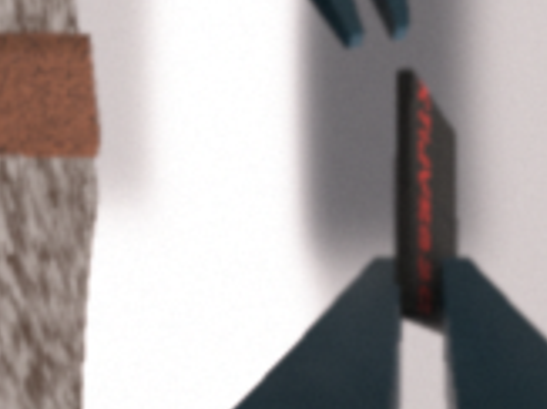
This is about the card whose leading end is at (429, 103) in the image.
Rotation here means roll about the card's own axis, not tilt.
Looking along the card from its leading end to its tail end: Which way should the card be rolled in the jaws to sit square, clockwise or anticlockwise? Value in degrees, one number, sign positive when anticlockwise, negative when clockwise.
16
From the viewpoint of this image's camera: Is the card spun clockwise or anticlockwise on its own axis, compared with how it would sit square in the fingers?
anticlockwise
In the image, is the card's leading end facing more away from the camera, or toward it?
away
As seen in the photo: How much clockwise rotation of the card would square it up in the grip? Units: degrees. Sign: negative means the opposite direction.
16
